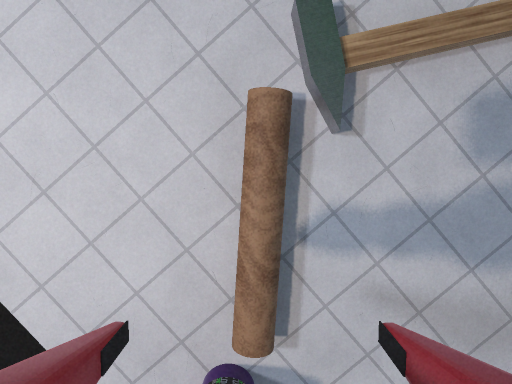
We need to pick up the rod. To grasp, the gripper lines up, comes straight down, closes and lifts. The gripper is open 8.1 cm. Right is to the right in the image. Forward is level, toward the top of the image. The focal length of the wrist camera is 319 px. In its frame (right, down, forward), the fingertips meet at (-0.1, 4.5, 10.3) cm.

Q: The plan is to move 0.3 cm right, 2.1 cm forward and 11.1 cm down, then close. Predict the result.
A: It's held firmly, and lifts cleanly.
